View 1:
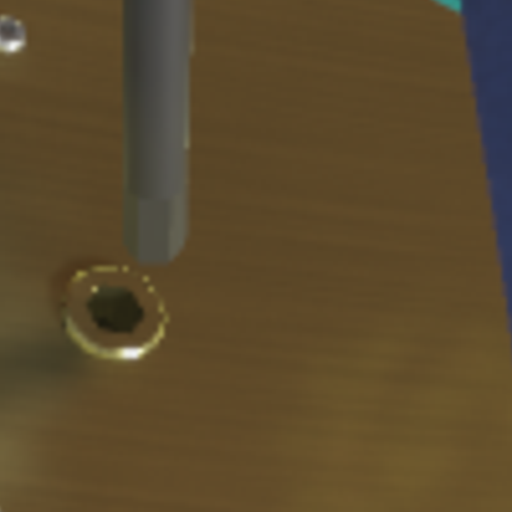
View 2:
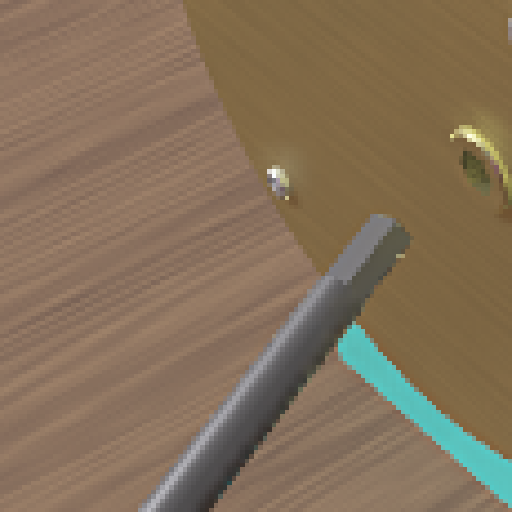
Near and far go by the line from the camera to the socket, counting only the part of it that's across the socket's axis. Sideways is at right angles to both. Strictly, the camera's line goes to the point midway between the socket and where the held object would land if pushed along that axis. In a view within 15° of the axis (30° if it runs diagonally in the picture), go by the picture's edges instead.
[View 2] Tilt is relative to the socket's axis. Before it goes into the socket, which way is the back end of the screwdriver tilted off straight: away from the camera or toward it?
The back end is tilted 4° toward the camera.
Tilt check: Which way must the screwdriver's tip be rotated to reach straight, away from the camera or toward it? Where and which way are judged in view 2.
The tip must be rotated 4° toward the camera.
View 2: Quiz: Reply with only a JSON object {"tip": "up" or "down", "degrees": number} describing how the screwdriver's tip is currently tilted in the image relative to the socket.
{"tip": "up", "degrees": 21}
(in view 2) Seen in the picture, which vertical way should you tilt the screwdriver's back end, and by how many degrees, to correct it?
Up, 21°
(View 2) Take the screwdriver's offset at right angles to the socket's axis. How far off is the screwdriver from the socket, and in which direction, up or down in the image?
0.9 mm down
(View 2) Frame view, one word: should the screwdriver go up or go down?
up
